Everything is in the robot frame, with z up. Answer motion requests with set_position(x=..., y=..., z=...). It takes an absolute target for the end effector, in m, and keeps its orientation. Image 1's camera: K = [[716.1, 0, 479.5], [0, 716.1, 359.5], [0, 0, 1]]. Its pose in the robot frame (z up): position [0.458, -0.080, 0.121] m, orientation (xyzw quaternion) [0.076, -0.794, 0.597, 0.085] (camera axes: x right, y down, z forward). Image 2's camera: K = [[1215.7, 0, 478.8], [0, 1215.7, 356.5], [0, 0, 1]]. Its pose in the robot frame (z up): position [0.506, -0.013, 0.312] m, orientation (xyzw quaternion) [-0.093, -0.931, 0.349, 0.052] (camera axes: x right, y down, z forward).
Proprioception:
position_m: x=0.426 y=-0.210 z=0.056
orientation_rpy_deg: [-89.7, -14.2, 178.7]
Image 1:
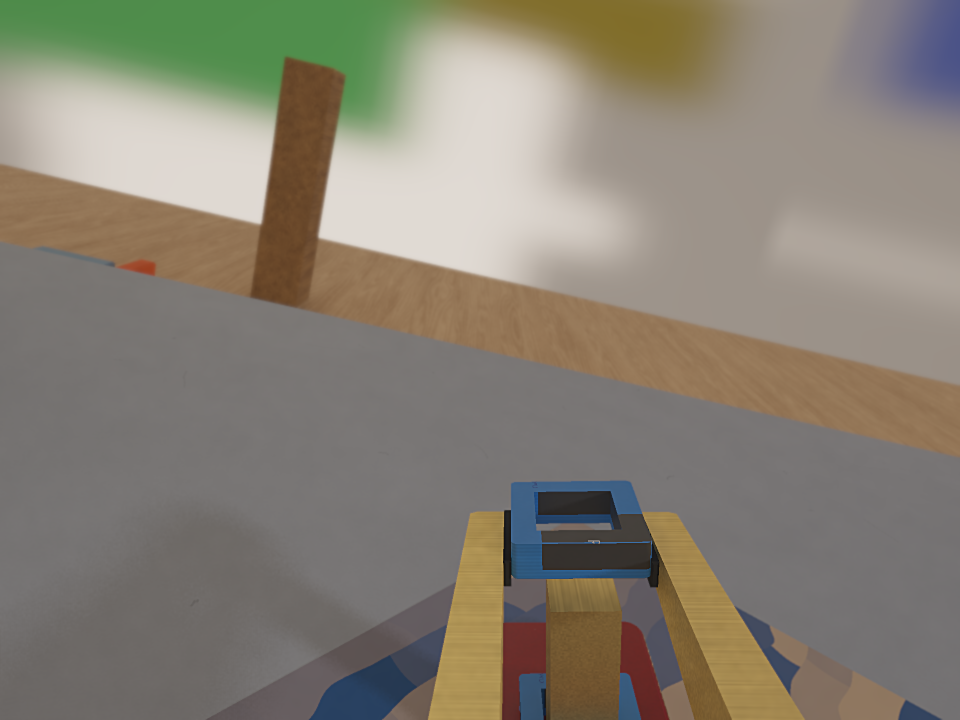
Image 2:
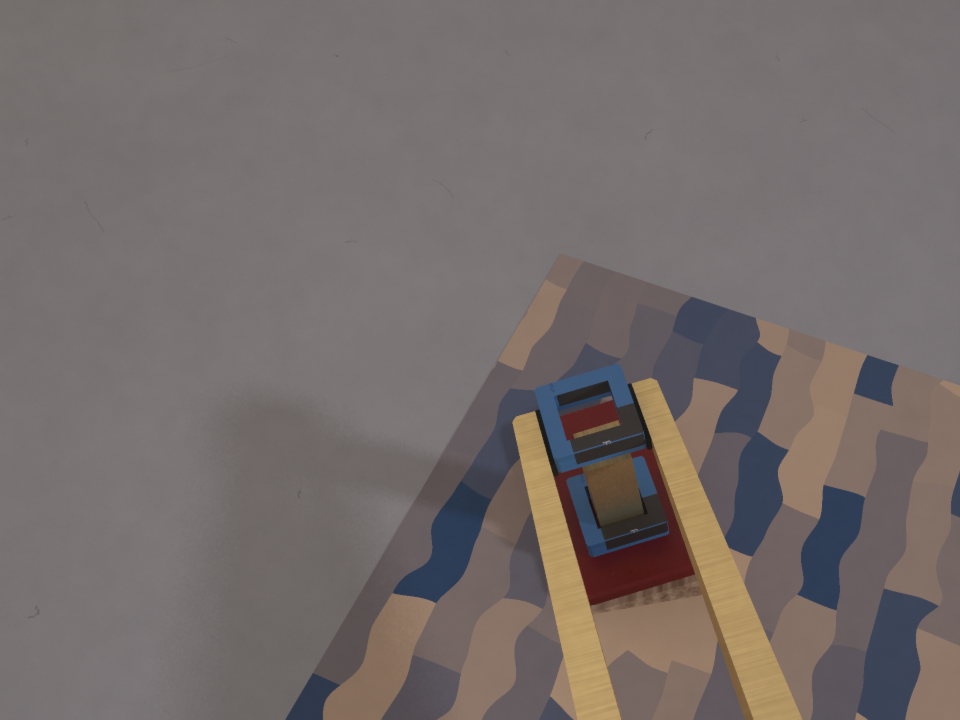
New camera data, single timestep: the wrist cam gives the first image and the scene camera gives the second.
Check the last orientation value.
[-89.7, -14.2, 178.7]
